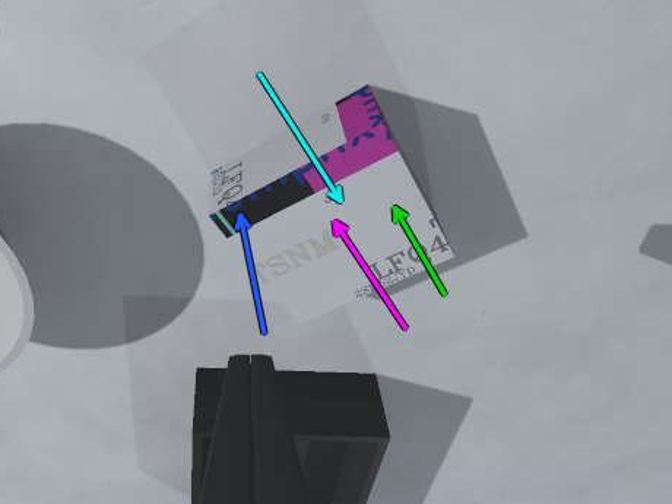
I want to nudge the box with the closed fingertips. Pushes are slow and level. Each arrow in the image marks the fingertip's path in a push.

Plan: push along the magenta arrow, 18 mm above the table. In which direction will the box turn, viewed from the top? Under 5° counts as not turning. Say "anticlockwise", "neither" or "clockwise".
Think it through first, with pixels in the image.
The push goes from [405, 327] to [334, 222].
In the image, it goes mostly up.
The center of mass is at [330, 213]. Projected to the push's height, it's at [331, 219].
The push's line passes through the center of mass.
Pushing up, through the center of mass, slides it with almost no turn.
Answer: neither
